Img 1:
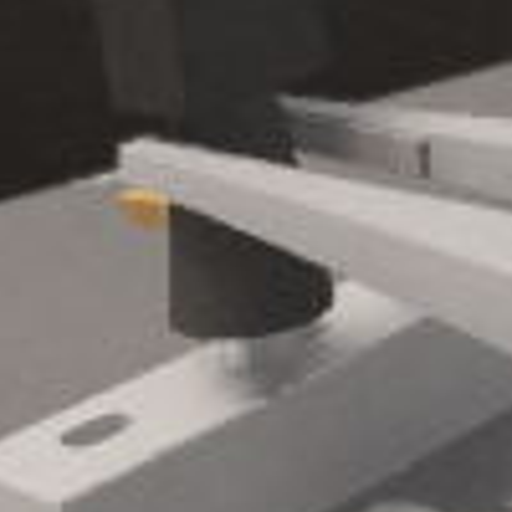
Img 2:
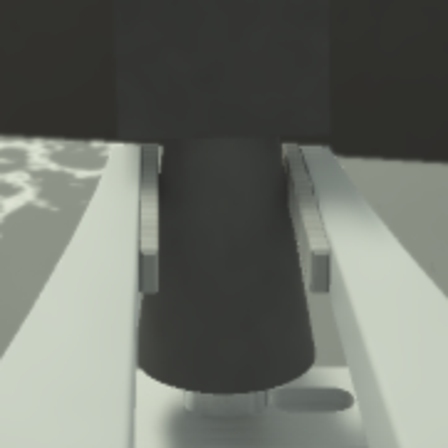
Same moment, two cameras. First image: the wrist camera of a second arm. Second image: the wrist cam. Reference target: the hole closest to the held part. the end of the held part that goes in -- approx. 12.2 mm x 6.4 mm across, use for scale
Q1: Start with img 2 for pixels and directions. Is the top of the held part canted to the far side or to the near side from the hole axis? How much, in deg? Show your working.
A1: If it were straight, the held part would be seen about 60° from end-on
It's seen about 62° from end-on
Its top leans 62 - 60 = 2° to the far side, so its bottom points to the near side
Answer: Far side, 2°
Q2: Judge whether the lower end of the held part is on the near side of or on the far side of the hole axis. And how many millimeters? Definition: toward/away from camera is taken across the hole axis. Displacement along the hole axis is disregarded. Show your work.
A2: Img 2: bottom at (225, 406), hole at (312, 399)
Img 1: bottom at (259, 358), hole at (297, 334)
Let g be the gap along the axis, d the offset away from img 2's camera, and s the offset to the right in img 2
s ≈ -12.7 mm
In img 2 it looks -1.6 mm out along the axis: 0.87 g + 0.5 d + 0.02 s = -1.6
In img 1 it looks -6.1 mm across the axis (right is positive): -0.64 d + 0.77 s = -6.1
Solving: g = 1.8 mm, d = -5.7 mm
Answer: Near side, 5.7 mm
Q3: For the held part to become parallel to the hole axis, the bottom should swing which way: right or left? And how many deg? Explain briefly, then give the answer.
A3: Bottom at (225, 406)
50 mm back along its center line: (220, 71)
If it were straight, that would be at (226, 74)
The difference has a component of 6.5 px left
At about 7.11 px/mm, that's 6.5 / 7.11 = 0.9 mm
Its top leans asin(0.9 / 50) = 1° that way, so its bottom points right
Answer: Left, 1°
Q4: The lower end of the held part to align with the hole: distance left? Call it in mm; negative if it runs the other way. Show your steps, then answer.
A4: Bottom at (225, 406), hole at (312, 399)
Gap along the axis ≈ 1.7 mm
Pushed straight in, it lands at (225, 416)
Its miss has a component of 86.2 px left
Scale that way ≈ 6.77 px/mm
Offset = 86.2 / 6.77 = 12.7 mm
Answer: -12.7
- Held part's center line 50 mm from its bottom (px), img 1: (214, 38)
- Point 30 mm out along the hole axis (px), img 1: (281, 154)
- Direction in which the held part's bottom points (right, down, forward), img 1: [0.16, 0.94, 0.30]
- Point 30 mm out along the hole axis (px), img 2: (314, 209)
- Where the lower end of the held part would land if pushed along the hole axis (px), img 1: (260, 368)
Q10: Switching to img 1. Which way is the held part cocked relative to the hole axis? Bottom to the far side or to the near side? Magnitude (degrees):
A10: Near side, 1°
